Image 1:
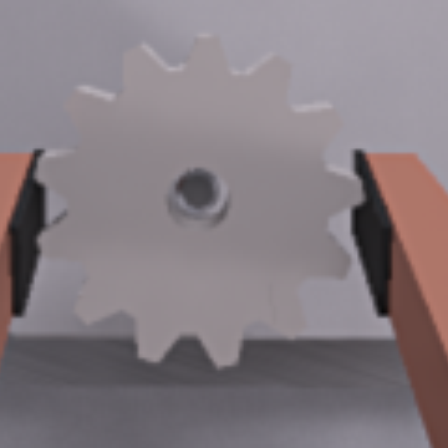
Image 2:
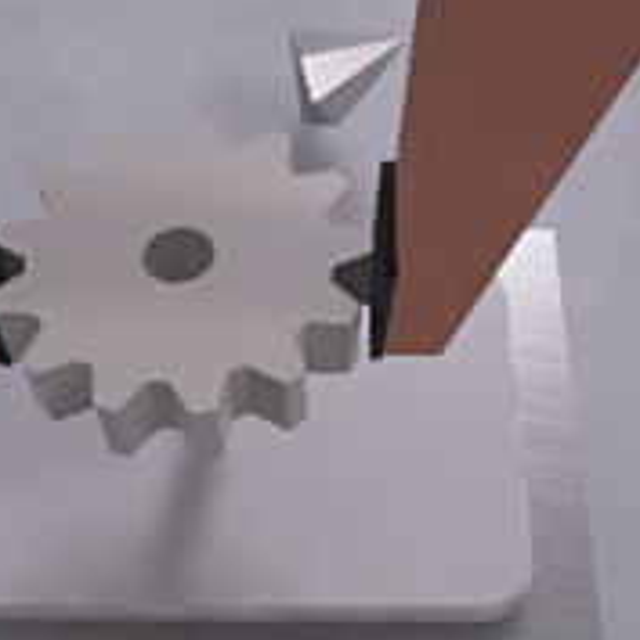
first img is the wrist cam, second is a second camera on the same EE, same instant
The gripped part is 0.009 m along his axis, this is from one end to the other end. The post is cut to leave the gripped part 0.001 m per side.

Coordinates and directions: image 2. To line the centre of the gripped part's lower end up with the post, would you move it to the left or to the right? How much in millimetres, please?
left, 0.1 mm

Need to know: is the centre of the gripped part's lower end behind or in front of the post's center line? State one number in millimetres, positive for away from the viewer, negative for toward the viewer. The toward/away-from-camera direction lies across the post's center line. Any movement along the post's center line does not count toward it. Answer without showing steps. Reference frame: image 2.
0.9

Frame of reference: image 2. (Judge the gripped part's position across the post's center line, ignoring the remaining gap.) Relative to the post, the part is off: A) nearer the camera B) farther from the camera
B
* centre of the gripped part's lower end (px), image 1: (197,189)
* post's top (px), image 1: (197,192)
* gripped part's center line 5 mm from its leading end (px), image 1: (198,195)
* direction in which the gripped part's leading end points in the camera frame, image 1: [0.01, 0.05, 1.00]
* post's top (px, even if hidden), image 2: (190,331)
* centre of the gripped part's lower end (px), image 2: (187,308)
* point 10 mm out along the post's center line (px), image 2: (180,274)
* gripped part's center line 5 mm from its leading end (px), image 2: (182,279)
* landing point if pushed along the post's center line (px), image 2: (190,326)
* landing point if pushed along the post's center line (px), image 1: (197,185)
